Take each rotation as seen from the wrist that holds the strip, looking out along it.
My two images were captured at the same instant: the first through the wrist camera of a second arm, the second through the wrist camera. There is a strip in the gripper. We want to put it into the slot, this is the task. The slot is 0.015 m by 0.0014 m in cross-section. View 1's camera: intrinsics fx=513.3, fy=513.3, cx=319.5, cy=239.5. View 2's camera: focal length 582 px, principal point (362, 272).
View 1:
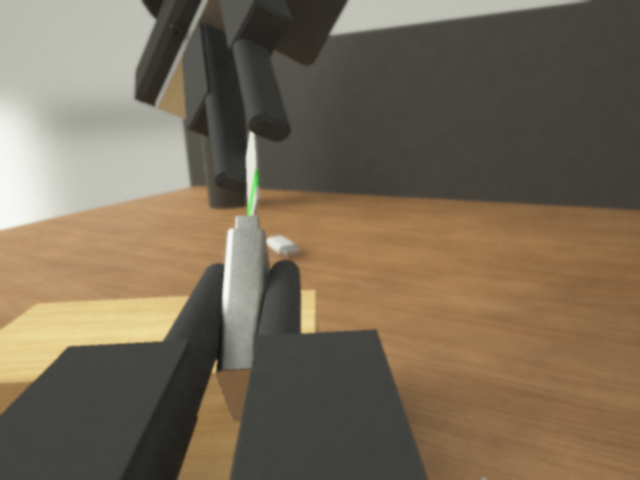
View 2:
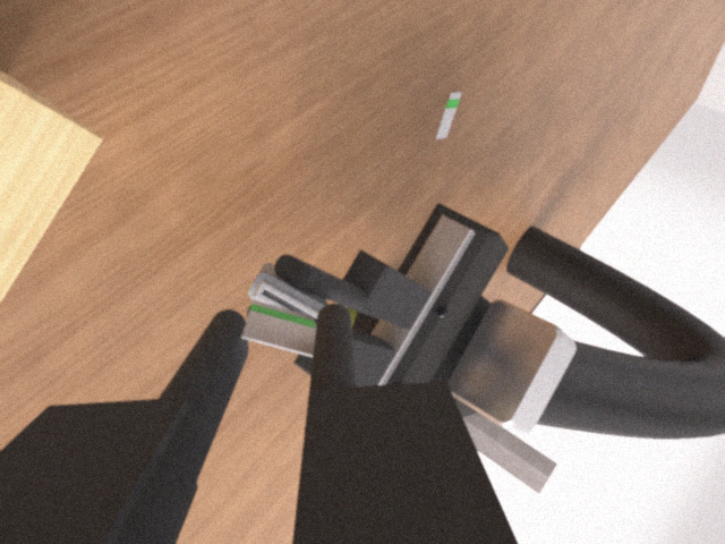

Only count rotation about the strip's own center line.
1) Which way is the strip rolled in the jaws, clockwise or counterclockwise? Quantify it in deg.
21 degrees clockwise
